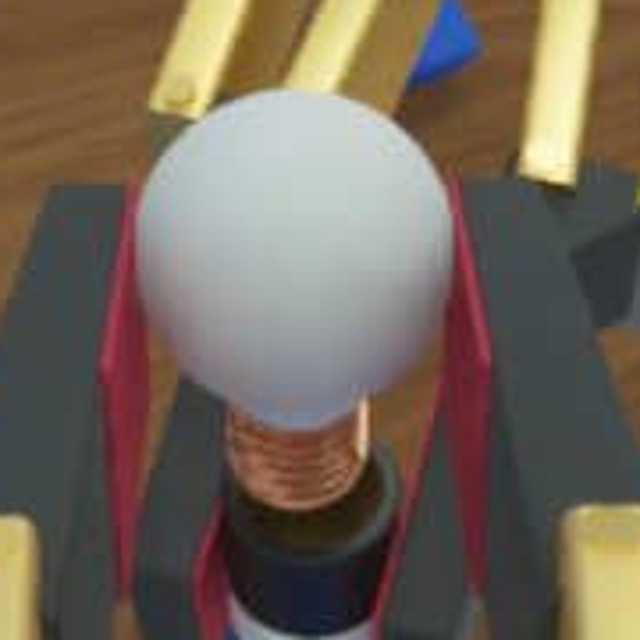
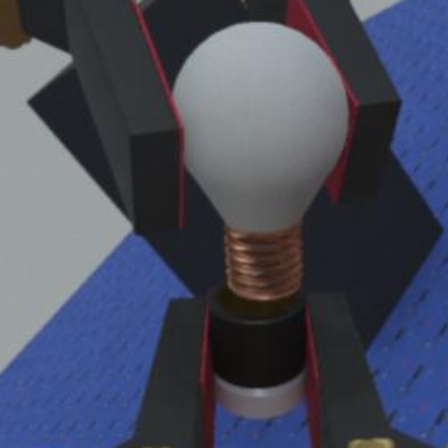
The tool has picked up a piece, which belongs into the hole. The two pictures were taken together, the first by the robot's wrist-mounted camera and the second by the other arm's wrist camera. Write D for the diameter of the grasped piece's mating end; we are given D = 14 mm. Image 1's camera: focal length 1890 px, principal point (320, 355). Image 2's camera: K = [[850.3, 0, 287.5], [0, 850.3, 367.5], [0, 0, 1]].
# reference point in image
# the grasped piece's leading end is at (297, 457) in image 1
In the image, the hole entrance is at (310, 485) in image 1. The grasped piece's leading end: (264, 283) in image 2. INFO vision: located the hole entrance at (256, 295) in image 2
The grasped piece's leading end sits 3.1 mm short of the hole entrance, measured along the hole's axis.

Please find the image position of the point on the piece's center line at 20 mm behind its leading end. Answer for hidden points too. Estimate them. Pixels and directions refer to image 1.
(295, 333)
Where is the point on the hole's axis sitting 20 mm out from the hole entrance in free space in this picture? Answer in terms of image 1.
(309, 364)
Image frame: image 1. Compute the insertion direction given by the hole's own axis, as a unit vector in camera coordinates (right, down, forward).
[0.00, 0.63, 0.78]
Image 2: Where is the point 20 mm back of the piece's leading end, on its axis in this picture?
(261, 182)
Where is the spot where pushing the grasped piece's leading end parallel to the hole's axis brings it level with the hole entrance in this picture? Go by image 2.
(265, 297)
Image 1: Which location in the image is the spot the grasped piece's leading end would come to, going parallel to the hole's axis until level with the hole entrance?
(297, 475)
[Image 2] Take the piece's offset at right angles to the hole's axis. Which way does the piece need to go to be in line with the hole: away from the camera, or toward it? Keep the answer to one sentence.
It needs to go away from the camera.
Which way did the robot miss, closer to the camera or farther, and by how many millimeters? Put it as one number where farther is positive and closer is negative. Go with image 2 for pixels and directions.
-1.0 mm
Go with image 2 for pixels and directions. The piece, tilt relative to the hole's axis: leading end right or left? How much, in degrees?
0°
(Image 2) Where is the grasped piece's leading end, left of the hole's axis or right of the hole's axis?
right
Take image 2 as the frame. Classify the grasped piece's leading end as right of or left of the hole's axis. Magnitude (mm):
right, 1.7 mm
